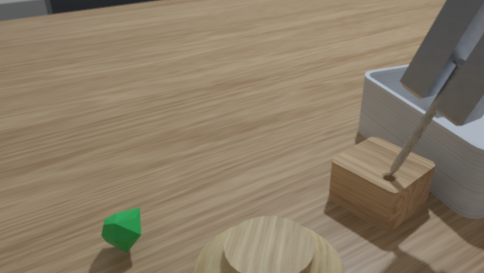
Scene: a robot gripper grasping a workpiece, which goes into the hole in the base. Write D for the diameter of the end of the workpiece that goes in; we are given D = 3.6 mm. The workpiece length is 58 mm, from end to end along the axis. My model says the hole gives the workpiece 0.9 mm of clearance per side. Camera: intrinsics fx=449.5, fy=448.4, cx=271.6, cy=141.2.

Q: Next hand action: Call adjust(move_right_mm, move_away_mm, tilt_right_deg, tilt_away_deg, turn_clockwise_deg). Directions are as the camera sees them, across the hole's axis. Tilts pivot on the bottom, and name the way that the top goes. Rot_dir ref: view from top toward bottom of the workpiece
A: adjust(0.2, -0.1, -19, 0, 0)
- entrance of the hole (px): (389, 177)
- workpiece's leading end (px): (389, 176)
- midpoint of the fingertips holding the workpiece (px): (437, 103)
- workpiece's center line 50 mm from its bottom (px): (452, 80)
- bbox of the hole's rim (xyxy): [383, 173, 395, 180]
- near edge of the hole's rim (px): (389, 180)
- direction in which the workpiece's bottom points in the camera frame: [-0.32, 0.76, 0.56]
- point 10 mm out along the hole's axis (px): (392, 157)
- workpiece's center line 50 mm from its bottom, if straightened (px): (408, 68)
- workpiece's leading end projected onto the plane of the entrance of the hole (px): (389, 176)
